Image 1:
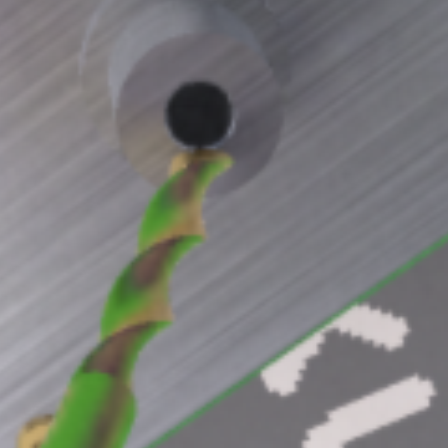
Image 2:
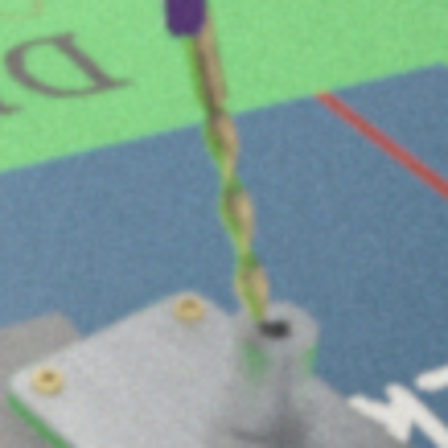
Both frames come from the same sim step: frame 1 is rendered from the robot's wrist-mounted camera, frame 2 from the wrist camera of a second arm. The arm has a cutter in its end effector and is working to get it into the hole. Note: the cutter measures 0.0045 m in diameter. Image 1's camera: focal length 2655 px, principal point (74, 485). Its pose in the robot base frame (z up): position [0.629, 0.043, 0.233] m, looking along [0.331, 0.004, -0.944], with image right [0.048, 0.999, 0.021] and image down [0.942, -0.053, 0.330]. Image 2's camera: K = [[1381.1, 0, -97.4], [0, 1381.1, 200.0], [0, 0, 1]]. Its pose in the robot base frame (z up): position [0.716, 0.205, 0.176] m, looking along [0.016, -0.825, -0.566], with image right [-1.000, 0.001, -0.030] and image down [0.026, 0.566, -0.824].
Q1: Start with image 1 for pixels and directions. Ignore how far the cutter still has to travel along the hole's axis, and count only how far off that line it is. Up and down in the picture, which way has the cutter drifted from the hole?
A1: Down

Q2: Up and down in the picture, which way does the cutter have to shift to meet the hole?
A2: Up

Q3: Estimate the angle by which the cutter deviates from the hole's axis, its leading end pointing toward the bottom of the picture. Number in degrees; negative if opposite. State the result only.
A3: -14

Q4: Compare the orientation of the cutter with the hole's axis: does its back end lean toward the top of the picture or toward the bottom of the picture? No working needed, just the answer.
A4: Down

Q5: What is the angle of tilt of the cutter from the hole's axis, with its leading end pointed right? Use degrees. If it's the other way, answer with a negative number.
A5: 14

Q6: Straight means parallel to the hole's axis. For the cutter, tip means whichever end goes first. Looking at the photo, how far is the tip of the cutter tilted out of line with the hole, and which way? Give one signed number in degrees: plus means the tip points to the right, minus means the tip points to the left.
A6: 14°
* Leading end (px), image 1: (202, 162)
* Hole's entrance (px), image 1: (199, 116)
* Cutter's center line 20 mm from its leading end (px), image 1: (143, 302)
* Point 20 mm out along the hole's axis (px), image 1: (220, 179)
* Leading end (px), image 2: (257, 315)
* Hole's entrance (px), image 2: (275, 327)
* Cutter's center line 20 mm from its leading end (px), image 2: (230, 185)
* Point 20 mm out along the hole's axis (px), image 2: (293, 212)
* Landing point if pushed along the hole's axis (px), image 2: (255, 327)
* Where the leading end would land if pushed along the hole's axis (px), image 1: (199, 155)
